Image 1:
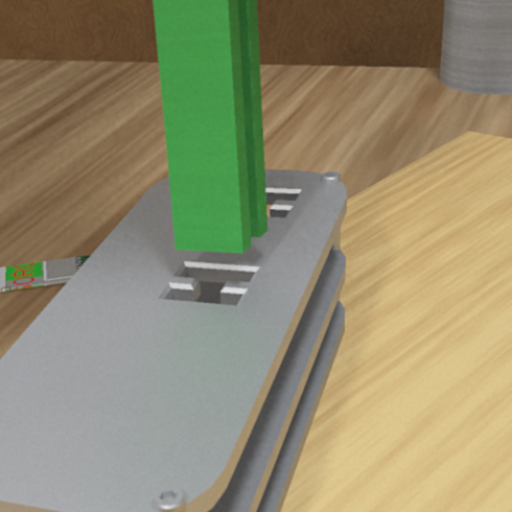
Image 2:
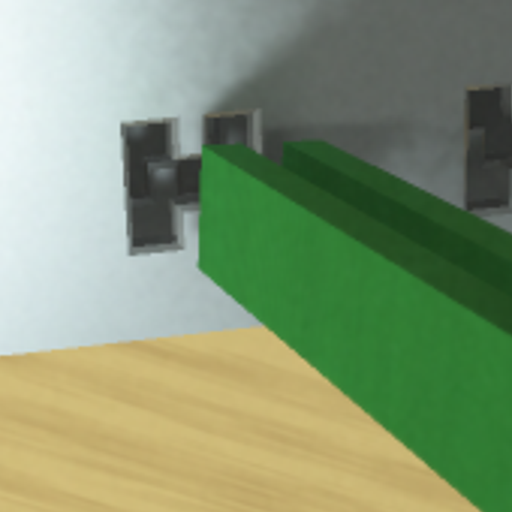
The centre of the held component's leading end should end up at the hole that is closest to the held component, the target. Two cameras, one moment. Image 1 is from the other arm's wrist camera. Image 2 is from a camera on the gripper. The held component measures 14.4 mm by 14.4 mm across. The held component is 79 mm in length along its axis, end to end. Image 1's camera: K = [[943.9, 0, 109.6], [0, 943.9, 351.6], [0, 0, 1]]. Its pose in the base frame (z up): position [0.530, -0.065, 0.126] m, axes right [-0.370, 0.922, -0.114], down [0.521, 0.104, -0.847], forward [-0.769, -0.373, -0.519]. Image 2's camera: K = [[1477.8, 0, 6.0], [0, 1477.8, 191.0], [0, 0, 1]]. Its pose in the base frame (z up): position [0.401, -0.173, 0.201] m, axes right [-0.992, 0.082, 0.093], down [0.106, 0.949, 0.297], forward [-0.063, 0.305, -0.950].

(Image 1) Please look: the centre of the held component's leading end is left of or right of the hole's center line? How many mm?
3 mm right
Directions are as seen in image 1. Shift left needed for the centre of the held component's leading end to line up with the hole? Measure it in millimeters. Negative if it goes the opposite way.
3
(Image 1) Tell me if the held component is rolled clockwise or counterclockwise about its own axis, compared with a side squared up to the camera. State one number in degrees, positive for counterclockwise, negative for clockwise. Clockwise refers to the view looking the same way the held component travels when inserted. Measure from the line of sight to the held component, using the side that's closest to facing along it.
-23
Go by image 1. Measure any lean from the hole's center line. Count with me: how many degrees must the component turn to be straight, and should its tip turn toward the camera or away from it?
8 degrees, away from the camera.
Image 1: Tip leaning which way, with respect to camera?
Toward the camera.
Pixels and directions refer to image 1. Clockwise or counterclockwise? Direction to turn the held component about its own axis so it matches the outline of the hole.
Counterclockwise
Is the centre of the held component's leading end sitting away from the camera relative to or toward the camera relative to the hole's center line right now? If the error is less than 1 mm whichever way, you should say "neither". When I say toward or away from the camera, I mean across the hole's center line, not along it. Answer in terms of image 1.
Away
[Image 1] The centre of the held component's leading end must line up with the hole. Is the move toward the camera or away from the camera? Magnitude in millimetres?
6 mm toward
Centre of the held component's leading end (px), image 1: (222, 240)
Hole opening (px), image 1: (209, 282)
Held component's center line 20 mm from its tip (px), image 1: (215, 141)
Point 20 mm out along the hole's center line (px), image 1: (203, 190)
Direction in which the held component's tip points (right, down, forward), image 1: [0.11, 0.91, 0.40]
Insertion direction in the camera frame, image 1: [0.11, 0.85, 0.52]
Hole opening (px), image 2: (193, 182)
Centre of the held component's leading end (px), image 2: (259, 204)
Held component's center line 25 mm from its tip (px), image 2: (354, 266)
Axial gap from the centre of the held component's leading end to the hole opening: 7 mm
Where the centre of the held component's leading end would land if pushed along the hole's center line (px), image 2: (245, 187)
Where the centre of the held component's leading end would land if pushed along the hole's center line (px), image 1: (223, 269)
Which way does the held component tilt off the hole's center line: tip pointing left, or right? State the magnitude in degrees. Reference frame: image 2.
7° left
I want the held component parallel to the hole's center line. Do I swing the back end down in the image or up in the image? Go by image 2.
Down
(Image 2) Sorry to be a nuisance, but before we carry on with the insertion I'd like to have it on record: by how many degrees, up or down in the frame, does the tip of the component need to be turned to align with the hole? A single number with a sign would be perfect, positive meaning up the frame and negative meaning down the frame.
+3°
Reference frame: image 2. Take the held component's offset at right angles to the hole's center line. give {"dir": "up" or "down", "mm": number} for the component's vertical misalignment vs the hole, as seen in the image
{"dir": "down", "mm": 1}
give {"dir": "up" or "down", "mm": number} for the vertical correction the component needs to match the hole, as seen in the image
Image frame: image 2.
{"dir": "up", "mm": 1}
